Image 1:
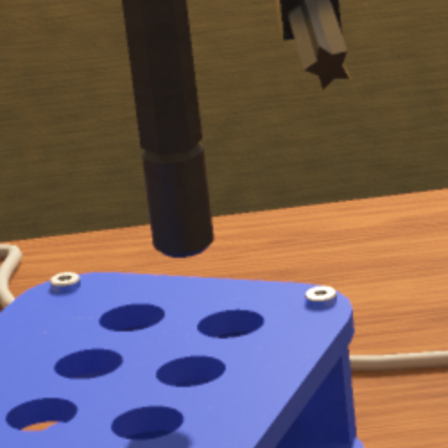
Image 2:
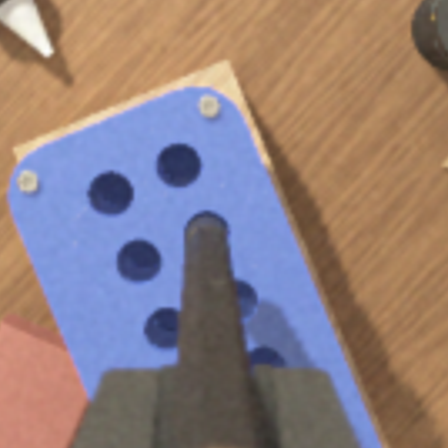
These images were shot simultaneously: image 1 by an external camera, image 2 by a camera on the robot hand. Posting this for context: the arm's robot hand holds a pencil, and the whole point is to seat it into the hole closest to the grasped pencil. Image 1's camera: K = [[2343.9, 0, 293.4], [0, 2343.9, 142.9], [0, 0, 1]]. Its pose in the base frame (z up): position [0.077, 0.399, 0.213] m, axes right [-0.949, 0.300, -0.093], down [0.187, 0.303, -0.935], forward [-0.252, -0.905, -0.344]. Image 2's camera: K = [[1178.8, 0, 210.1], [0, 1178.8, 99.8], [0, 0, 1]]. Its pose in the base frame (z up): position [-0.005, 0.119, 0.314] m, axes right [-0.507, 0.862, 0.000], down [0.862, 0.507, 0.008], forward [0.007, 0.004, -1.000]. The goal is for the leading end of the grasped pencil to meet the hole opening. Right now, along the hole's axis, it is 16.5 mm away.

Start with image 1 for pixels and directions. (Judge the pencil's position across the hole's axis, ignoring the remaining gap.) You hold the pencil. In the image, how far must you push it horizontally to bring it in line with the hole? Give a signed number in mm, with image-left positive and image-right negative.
+1.0 mm

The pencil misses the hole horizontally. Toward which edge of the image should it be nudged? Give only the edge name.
left

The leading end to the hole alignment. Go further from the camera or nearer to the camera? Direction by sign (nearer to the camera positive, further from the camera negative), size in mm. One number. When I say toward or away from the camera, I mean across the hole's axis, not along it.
1.0
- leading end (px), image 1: [184, 248]
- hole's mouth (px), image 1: [190, 371]
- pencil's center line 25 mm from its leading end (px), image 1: [161, 61]
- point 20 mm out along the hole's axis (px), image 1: [173, 226]
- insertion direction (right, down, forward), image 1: [0.09, 0.93, 0.34]
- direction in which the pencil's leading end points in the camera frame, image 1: [0.09, 0.93, 0.36]
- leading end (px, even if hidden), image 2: [206, 237]
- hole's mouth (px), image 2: [207, 234]
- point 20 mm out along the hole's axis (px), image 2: [206, 247]
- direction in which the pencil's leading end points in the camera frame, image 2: [-0.01, -0.02, 1.00]
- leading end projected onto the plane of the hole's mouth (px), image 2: [206, 226]
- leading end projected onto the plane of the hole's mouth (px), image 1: [198, 366]
